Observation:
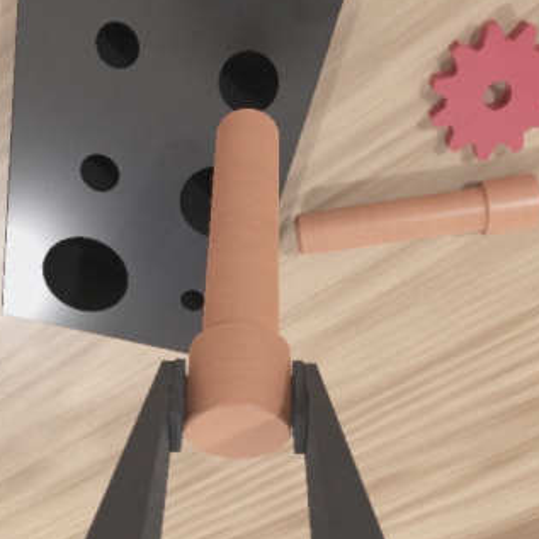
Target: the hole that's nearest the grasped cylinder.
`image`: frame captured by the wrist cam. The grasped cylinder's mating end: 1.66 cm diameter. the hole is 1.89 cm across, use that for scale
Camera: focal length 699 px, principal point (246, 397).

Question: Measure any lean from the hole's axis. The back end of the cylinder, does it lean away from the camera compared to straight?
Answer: Yes
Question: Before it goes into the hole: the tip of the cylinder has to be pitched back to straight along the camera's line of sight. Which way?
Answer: Away from the lens
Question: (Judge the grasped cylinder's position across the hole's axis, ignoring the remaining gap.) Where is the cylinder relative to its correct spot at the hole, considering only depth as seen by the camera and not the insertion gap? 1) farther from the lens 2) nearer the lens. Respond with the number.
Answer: 1
